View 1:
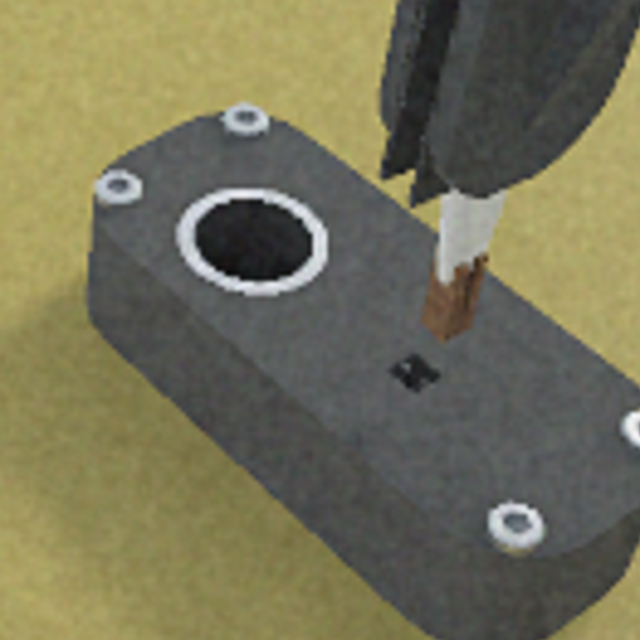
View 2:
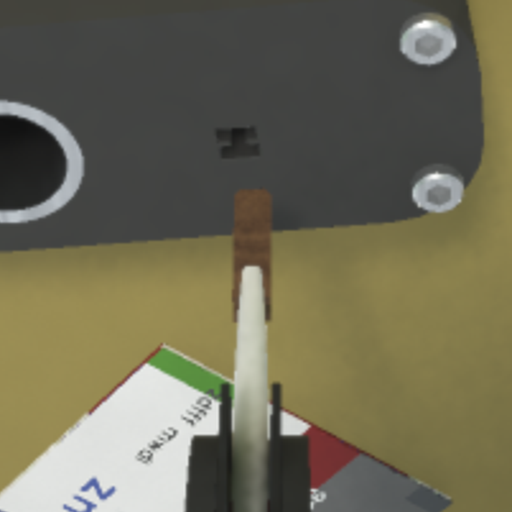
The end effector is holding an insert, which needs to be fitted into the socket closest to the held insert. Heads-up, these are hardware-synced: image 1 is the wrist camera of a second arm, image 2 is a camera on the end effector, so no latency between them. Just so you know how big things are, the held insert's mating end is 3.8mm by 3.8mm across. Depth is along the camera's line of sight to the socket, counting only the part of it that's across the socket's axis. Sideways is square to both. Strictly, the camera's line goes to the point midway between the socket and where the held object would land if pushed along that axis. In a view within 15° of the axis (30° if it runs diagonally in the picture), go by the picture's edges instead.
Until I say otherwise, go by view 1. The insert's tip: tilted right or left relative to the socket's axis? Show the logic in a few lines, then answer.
Tip at [444, 331]
20 mm back along its center line: [472, 207]
If it were straight, that would be at [481, 201]
The difference has a component of 7.1 px left
At about 10.26 px/mm, that's 7.1 / 10.26 = 0.7 mm
Its back end leans asin(0.7 / 20) = 2° that way, so its tip points right
Answer: Right
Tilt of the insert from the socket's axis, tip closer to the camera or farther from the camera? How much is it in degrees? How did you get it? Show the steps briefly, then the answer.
If it were straight, the insert would be seen about 44° from end-on
It's seen about 40° from end-on
Its back end leans 44 - 40 = 4° closer to the camera, so its tip points farther from the camera
Answer: 4° farther
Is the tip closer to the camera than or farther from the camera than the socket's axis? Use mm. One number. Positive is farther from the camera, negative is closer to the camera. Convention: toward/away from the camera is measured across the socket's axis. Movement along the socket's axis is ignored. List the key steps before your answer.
View 1: tip at [444, 331], socket at [414, 372]
View 2: tip at [252, 197], socket at [238, 144]
Let g be the gap along the axis, d the offset away from view 1's camera, and s the offset to the right in view 1
s ≈ 1.8 mm
In view 1 it looks 5.3 mm out along the axis: 0.67 g + 0.74 d = 5.3
In view 2 it looks 5.2 mm out along the axis: 0.7 g - 0.55 d - 0.46 s = 5.2
Solving: g = 8.3 mm, d = -0.4 mm
Answer: -0.4
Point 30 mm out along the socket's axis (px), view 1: [467, 182]
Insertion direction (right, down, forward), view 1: [0.03, 0.69, 0.72]
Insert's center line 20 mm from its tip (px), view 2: [251, 375]
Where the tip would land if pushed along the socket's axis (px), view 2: [254, 139]
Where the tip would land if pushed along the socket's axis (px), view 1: [430, 379]
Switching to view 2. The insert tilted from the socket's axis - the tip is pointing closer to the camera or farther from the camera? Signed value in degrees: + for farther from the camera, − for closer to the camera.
-4
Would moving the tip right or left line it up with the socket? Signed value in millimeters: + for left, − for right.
1.7
